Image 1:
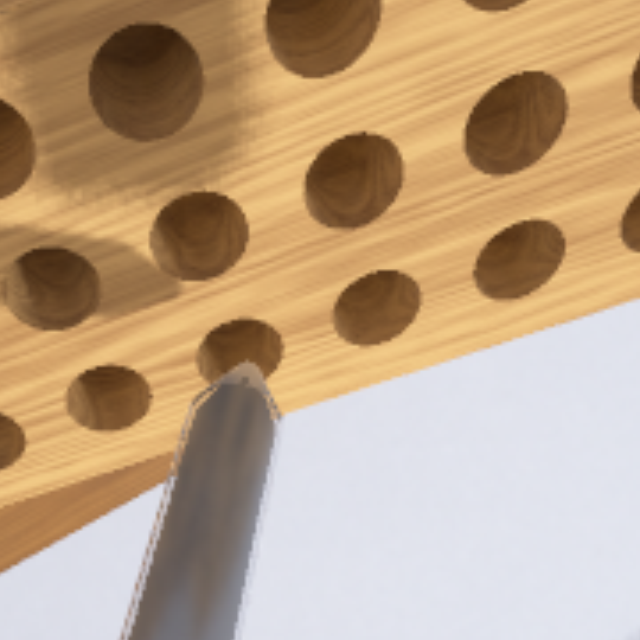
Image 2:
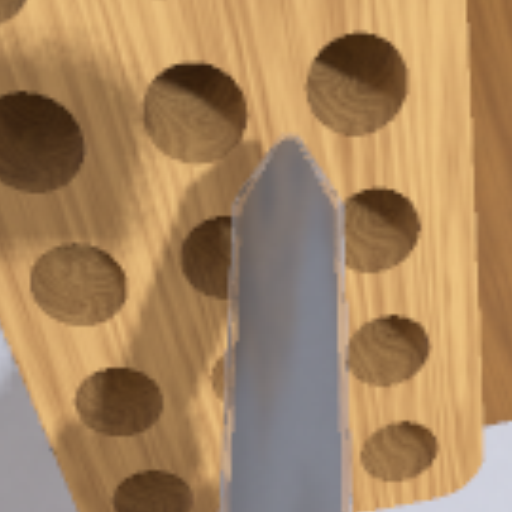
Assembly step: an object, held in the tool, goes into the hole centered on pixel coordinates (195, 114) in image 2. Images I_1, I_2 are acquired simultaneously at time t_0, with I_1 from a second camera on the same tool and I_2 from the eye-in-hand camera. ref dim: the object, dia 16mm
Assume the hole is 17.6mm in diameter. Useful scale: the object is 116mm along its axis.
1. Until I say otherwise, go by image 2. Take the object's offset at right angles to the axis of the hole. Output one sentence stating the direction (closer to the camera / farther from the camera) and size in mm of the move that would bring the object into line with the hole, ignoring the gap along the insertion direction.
Move it 2 mm farther from the camera.

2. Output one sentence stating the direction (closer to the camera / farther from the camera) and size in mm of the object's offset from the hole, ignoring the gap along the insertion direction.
The object is 2 mm closer to the camera.

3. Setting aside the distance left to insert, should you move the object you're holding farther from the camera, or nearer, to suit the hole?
Farther

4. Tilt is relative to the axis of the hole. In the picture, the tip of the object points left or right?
right

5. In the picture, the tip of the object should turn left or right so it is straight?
left

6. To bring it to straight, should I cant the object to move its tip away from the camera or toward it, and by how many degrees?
Tip away from the camera, 17°

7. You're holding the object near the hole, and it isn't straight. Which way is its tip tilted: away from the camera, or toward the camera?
toward

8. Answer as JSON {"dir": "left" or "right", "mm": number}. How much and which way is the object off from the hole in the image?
{"dir": "right", "mm": 14}
